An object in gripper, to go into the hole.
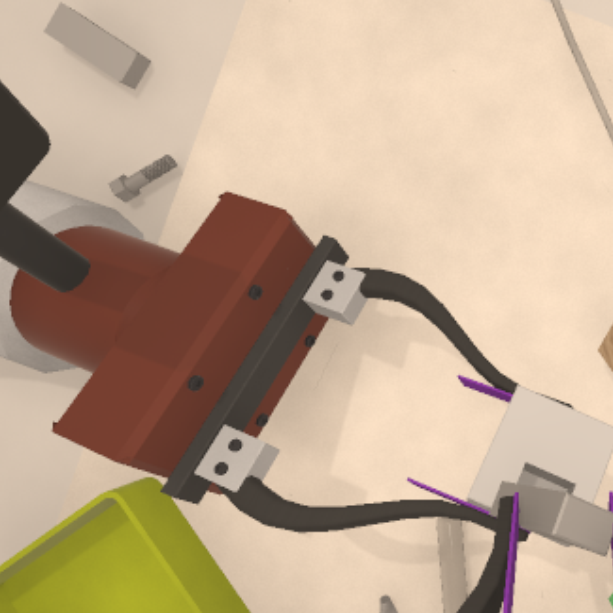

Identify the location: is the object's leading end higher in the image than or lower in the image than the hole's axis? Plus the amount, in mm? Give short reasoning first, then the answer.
Tip at [517, 506], hole at [543, 490]
Gap along the axis ≈ 2.6 mm
Pushed straight in, it lands at [516, 507]
Its miss has a component of 17.2 px toward the bottom of the picture
Scale that way ≈ 3.74 px/mm
Offset = 17.2 / 3.74 = 4.6 mm
Answer: lower, 4.6 mm

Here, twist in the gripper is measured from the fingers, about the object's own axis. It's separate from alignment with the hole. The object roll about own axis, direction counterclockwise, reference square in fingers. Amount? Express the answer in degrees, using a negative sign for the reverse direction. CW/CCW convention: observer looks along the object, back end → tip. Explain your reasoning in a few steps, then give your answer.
Across its tip, its midline runs from [511, 521] to [522, 492]
Square in the fingers, that would run from [517, 522] to [517, 491]
So it's rolled about 23° clockwise
Answer: -23

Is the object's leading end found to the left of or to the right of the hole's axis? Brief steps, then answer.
Tip at [517, 506], hole at [543, 490]
Gap along the axis ≈ 2.6 mm
Pushed straight in, it lands at [516, 507]
Its miss has a component of 26.9 px left
Scale that way ≈ 3.62 px/mm
Offset = 26.9 / 3.62 = 7.4 mm
Answer: left

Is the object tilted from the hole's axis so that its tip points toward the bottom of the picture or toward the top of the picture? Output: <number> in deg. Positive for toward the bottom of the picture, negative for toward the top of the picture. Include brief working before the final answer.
Tip at [517, 506]
30 mm back along its center line: [568, 520]
If it were straight, that would be at [527, 497]
The difference has a component of 21.7 px toward the bottom of the picture
At about 4.59 px/mm, that's 21.7 / 4.59 = 4.7 mm
Its back end leans asin(4.7 / 30) = 9° that way, so its tip points toward the top of the picture
Answer: -9

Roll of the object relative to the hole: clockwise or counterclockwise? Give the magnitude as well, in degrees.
counterclockwise, 3°

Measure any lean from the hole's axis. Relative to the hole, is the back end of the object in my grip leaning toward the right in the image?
Yes

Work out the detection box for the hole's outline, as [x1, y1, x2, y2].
[510, 462, 576, 519]

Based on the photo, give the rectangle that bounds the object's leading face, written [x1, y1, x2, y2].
[490, 483, 542, 529]

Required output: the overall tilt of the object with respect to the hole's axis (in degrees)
21°
